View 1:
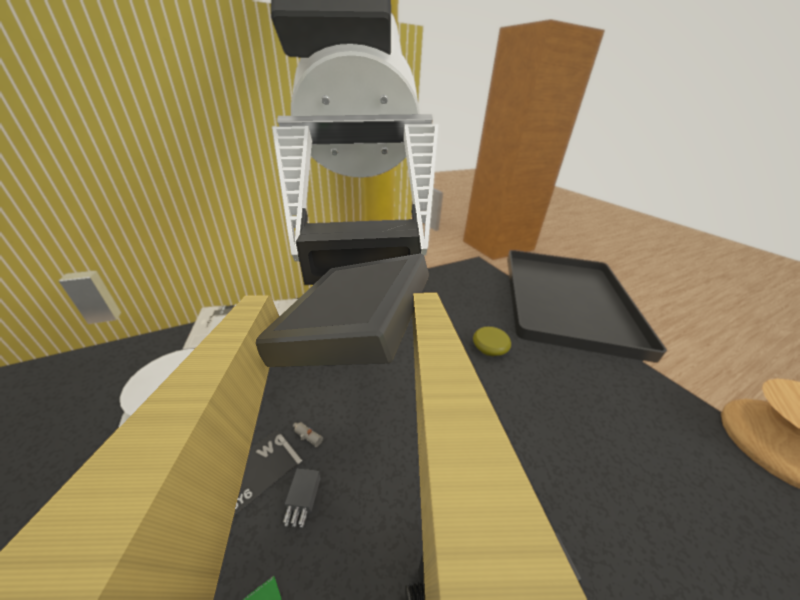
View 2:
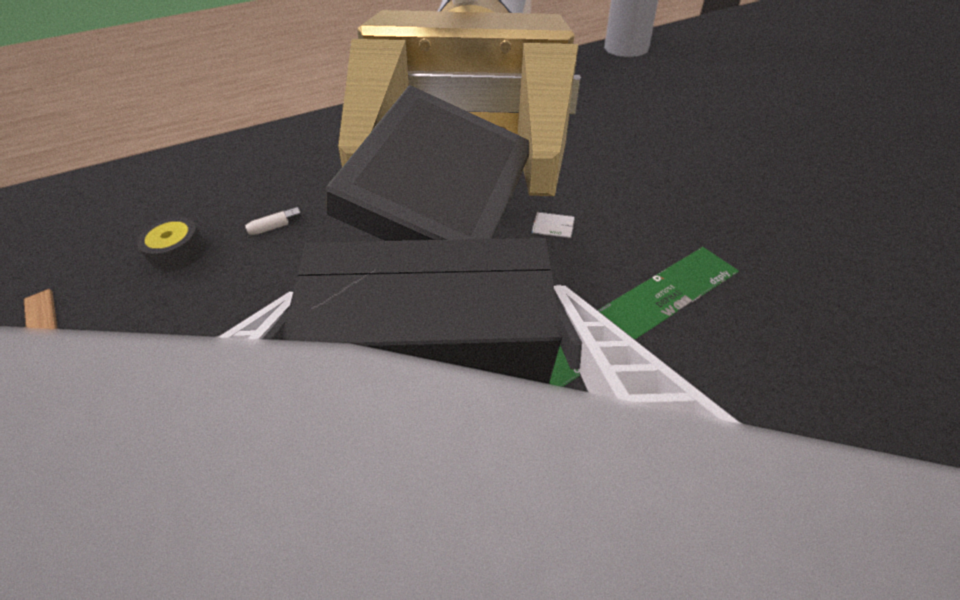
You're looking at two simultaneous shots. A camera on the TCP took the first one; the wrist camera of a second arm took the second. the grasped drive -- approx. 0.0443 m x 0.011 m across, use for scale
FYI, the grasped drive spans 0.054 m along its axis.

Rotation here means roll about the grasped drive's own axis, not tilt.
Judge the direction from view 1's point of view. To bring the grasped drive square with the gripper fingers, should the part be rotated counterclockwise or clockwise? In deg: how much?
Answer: Clockwise, 16°
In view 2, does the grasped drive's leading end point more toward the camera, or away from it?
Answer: Toward
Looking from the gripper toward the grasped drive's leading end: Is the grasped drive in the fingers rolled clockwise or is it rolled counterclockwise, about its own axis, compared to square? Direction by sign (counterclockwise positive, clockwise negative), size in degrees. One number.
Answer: +16
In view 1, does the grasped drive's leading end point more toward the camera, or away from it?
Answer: Away
